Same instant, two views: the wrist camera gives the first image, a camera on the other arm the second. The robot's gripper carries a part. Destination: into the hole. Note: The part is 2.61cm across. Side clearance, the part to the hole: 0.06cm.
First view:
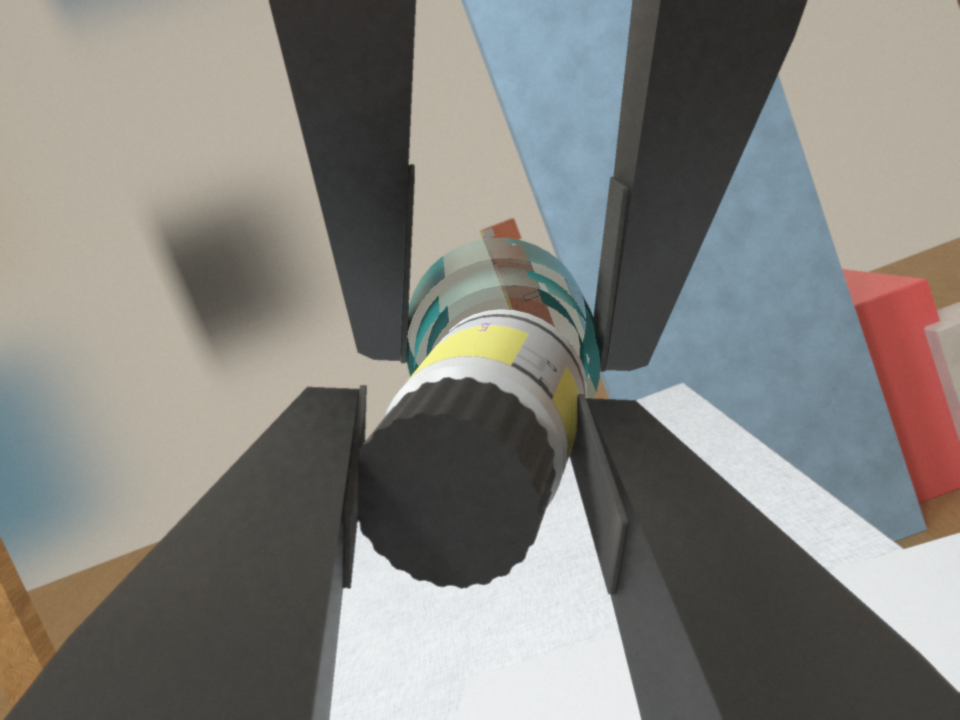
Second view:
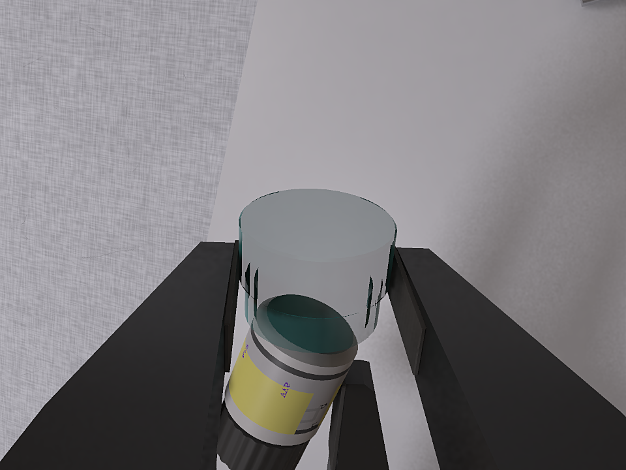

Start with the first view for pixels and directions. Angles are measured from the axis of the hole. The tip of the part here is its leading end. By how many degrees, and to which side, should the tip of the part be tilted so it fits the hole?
16° to the left

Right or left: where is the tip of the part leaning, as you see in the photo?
right

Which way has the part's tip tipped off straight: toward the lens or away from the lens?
Away from the lens, by 5°.

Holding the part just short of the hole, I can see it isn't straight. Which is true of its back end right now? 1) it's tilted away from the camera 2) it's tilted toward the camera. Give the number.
2

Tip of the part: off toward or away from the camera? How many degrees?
Away, 5°
